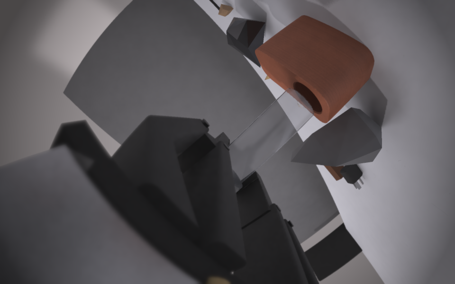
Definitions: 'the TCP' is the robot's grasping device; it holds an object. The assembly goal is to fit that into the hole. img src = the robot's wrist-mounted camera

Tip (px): [301, 101]
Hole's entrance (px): [307, 98]
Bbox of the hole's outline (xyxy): [294, 82, 321, 113]
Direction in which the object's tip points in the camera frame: [0.71, -0.68, -0.18]
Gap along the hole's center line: 4 mm
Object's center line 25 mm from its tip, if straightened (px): [277, 122]
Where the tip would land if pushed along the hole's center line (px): [305, 97]
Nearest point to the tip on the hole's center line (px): [303, 101]
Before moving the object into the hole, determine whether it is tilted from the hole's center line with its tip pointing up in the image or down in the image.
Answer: Up
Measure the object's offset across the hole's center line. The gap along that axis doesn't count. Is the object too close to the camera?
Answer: No.
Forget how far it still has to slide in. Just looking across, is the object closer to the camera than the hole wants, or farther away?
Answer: farther away
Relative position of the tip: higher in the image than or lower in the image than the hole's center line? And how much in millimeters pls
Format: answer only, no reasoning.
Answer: 1 mm higher
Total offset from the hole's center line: 4 mm
